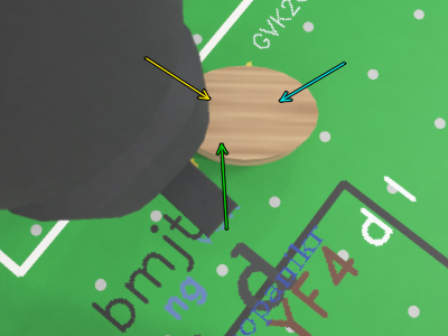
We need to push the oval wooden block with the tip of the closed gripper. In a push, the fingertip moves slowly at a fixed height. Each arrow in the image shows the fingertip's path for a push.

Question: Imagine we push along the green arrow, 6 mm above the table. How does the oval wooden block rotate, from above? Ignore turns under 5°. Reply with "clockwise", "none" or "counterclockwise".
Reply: clockwise

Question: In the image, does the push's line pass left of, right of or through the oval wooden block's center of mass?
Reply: Left of it
